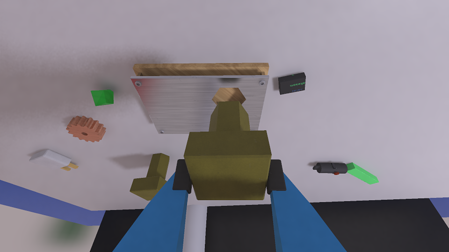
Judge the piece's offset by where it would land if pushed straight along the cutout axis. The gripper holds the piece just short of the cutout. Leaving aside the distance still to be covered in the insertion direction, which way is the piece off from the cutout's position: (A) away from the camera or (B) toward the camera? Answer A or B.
B
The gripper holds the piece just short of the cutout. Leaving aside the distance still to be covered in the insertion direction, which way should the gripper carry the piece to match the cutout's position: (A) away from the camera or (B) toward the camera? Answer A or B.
A
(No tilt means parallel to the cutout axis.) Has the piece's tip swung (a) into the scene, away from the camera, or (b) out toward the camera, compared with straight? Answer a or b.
a
